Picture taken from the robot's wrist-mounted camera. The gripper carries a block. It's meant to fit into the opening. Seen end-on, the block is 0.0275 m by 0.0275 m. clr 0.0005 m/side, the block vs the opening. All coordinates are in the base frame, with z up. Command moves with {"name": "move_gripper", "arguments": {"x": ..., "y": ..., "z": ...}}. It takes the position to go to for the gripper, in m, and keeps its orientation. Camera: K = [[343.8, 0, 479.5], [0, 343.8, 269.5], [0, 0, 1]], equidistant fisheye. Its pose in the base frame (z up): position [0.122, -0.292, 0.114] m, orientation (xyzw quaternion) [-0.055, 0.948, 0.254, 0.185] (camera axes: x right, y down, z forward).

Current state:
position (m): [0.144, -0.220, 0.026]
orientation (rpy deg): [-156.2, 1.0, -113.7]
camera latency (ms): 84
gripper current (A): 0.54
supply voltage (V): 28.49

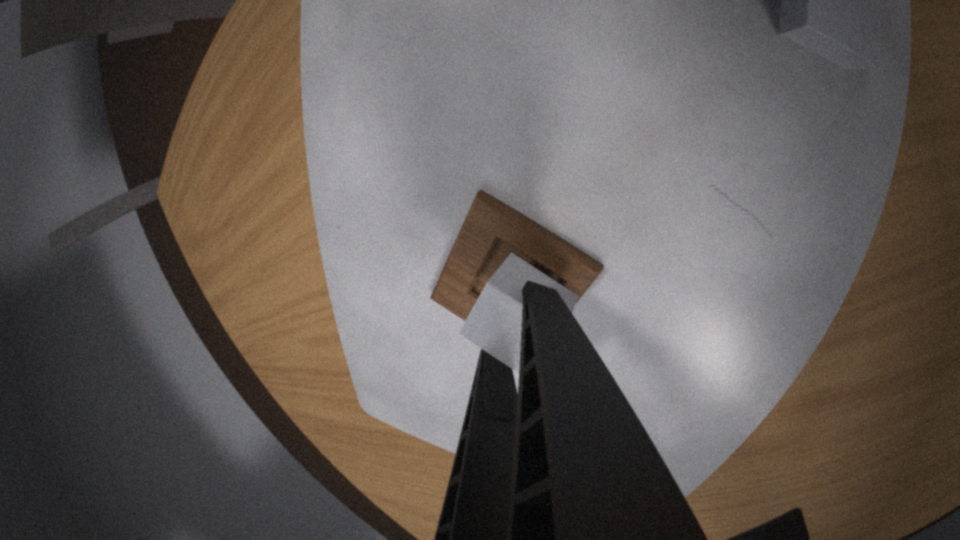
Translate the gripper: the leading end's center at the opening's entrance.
{"name": "move_gripper", "arguments": {"x": 0.152, "y": -0.219, "z": 0.019}}

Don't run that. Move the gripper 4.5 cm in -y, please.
{"name": "move_gripper", "arguments": {"x": 0.144, "y": -0.265, "z": 0.026}}
